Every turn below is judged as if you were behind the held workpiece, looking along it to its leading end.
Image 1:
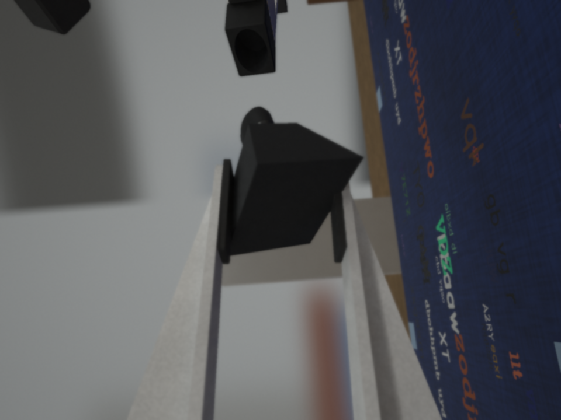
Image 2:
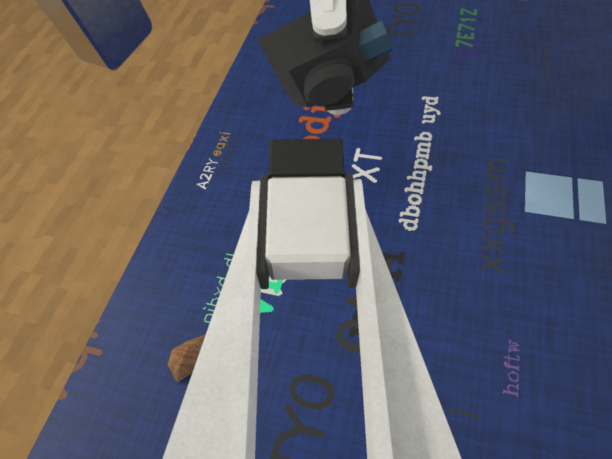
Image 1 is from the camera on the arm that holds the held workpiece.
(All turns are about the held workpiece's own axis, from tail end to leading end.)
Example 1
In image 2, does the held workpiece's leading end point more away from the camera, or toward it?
toward

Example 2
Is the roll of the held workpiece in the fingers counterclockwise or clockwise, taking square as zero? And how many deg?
clockwise, 17°
